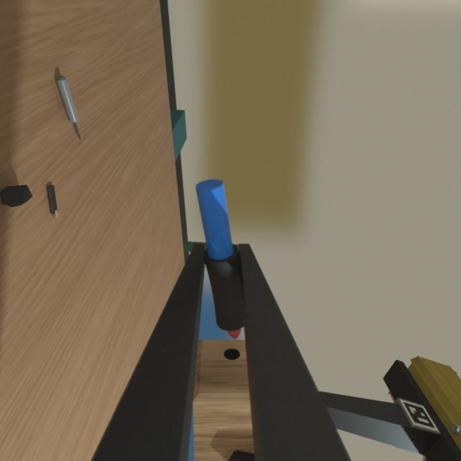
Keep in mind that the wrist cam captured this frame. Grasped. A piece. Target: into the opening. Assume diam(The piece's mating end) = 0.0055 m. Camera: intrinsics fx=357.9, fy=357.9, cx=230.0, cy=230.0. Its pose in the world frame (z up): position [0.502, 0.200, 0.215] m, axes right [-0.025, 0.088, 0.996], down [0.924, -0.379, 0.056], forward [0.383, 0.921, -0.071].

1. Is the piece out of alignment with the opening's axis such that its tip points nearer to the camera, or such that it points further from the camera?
Further
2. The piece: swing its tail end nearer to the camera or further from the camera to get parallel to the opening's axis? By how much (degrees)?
Further, 7 deg
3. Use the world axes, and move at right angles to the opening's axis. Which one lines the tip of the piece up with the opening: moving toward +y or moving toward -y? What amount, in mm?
-y, 6.9 mm
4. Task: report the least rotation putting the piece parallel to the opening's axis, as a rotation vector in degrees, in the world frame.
[0, 8, -7]
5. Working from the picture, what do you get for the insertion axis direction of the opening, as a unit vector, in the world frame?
[1.00, 0.00, 0.00]
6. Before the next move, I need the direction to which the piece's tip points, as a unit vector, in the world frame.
[0.98, 0.12, 0.14]
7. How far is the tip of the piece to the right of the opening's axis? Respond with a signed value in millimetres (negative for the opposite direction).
1.0
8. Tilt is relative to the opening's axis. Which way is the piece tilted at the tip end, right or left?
Right
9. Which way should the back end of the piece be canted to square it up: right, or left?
It should be canted right.
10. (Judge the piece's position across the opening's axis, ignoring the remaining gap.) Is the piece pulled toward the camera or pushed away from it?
pushed
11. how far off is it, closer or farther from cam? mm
farther, 6.9 mm
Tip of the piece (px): [235, 336]
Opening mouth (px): [231, 354]
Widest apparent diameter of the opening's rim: 16 px
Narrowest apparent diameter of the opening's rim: 11 px
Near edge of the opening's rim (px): [231, 359]
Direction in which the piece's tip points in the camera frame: [0.13, 0.87, 0.48]
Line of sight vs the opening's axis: 48 deg
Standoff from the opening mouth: 2.9 mm
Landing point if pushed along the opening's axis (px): [234, 342]
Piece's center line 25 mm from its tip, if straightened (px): [237, 283]
